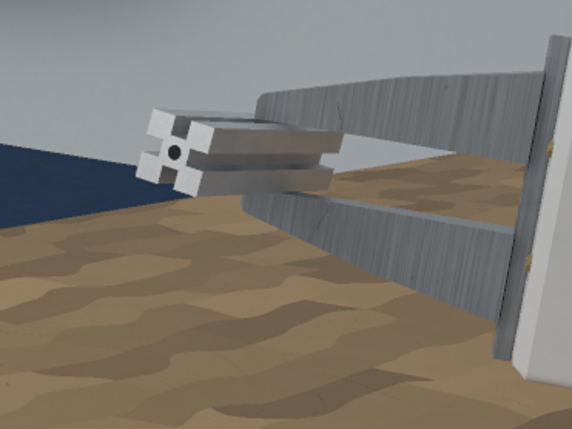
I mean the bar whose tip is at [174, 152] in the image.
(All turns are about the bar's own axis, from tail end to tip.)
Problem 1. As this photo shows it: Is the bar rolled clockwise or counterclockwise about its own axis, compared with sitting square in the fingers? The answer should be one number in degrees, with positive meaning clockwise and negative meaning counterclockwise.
6

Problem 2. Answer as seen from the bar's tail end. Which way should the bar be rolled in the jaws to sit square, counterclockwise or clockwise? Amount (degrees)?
Clockwise, 6 degrees

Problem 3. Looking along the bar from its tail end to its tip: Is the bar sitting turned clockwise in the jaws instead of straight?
No

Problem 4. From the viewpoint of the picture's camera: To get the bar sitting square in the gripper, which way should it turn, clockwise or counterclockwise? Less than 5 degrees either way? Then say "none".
Counterclockwise
